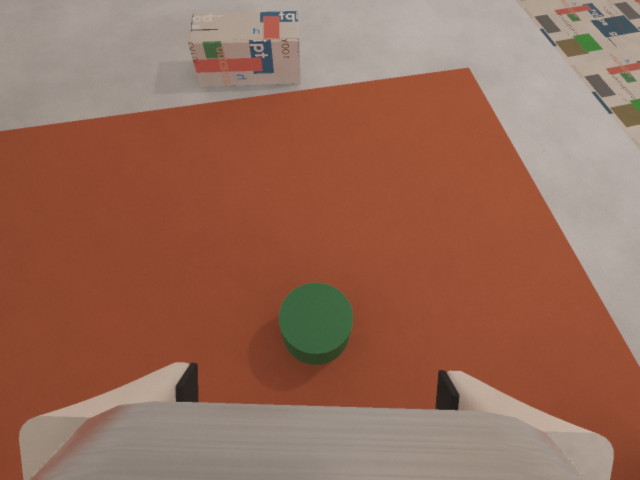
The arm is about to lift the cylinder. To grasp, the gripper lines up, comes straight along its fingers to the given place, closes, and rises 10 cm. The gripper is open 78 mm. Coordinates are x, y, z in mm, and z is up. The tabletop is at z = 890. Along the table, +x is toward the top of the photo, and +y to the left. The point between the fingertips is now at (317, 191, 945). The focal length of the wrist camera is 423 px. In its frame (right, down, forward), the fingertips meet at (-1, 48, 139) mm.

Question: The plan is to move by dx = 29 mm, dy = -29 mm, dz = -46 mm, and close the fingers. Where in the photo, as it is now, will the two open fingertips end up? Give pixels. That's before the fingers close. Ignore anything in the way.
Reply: (295, 337) and (466, 342)

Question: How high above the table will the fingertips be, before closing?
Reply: 8 mm

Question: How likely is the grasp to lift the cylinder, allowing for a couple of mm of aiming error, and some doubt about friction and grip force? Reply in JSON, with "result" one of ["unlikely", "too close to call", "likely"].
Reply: {"result": "unlikely"}
